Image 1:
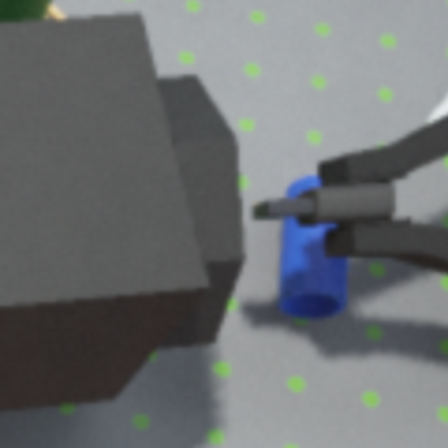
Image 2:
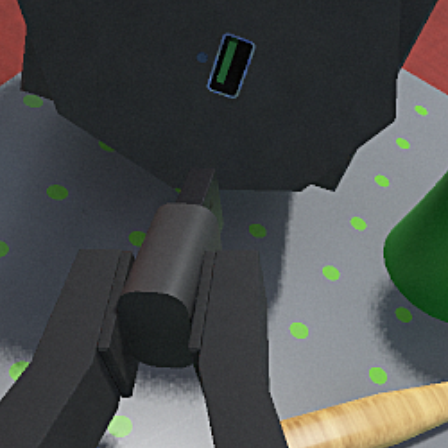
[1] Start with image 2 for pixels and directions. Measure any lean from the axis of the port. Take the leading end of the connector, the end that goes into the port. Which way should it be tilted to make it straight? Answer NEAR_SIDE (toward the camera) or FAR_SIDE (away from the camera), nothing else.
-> NEAR_SIDE
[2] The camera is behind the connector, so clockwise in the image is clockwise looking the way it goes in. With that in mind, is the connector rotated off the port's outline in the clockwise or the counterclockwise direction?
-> It's rotated off in the counterclockwise direction.
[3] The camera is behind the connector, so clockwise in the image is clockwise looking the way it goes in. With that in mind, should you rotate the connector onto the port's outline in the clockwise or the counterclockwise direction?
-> Rotate it in the clockwise direction.
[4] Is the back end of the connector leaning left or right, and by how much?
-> Left, 4°
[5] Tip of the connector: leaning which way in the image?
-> Right
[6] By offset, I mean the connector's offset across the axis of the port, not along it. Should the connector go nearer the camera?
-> Yes
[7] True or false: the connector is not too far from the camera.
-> False
